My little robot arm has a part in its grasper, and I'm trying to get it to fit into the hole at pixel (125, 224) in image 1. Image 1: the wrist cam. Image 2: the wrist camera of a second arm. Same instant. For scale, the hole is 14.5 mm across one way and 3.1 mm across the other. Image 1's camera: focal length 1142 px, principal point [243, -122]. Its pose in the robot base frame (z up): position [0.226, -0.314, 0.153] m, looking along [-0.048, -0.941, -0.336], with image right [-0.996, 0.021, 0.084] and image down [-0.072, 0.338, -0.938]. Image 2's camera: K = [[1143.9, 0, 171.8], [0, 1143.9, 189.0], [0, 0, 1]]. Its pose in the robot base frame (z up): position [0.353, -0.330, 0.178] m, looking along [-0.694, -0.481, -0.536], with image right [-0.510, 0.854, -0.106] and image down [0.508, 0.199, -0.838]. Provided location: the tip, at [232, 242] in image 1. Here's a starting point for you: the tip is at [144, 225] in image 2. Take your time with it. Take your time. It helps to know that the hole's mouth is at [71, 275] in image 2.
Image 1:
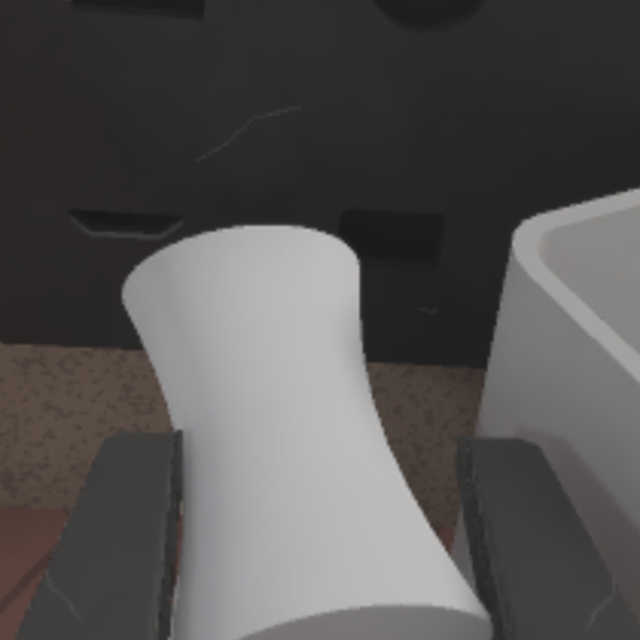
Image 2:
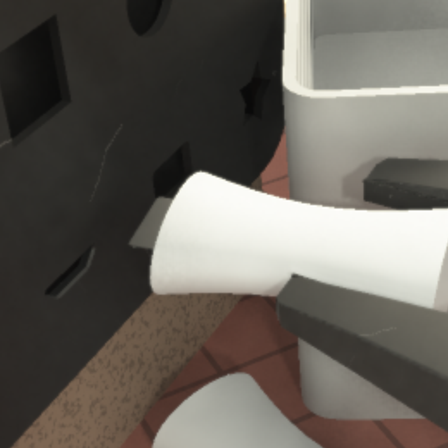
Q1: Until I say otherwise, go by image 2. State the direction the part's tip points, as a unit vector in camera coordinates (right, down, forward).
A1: [-0.92, -0.13, 0.37]

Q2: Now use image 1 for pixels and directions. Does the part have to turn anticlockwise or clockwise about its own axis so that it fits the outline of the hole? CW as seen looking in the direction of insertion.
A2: clockwise

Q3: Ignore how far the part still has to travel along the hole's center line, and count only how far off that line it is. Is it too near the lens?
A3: Yes

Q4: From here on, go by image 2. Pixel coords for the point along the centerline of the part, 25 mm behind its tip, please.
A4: [277, 246]

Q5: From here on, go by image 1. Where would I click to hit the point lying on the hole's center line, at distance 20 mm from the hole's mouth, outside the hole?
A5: [111, 335]

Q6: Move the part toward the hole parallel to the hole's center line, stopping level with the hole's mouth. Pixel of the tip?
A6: [232, 207]

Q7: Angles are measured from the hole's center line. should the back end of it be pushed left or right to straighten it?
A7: left

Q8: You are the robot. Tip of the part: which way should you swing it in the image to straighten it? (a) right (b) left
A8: a

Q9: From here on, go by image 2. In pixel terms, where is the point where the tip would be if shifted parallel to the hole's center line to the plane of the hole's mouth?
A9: [111, 217]

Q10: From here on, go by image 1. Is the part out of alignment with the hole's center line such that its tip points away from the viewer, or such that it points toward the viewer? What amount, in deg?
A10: 1° toward

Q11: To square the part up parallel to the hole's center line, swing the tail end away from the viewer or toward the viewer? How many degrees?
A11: 1° toward

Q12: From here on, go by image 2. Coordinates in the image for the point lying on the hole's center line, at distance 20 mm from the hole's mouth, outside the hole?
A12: [169, 303]
